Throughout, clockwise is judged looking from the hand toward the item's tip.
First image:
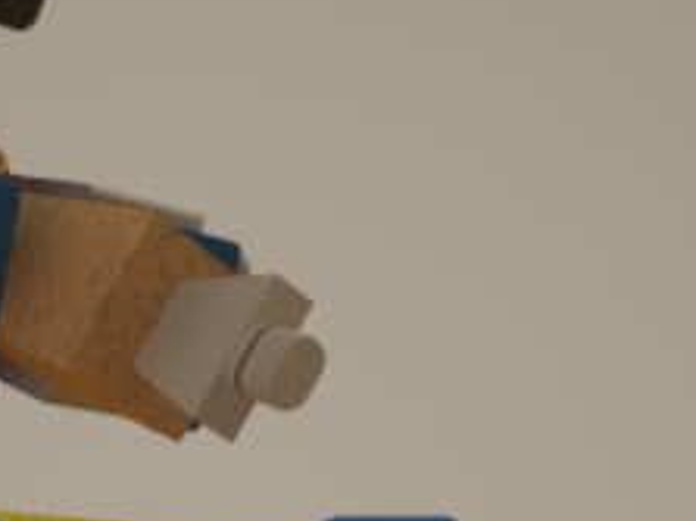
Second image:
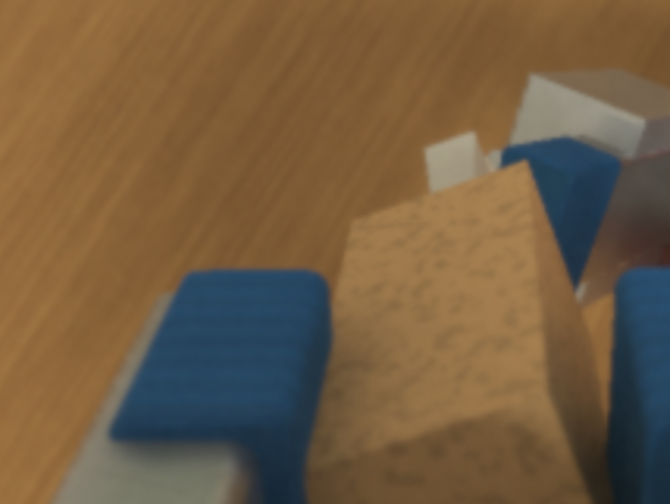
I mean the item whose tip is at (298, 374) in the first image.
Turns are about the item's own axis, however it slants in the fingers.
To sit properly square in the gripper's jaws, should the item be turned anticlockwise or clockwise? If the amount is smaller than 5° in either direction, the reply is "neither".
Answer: Clockwise
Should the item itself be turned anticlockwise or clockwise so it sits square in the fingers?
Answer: Clockwise
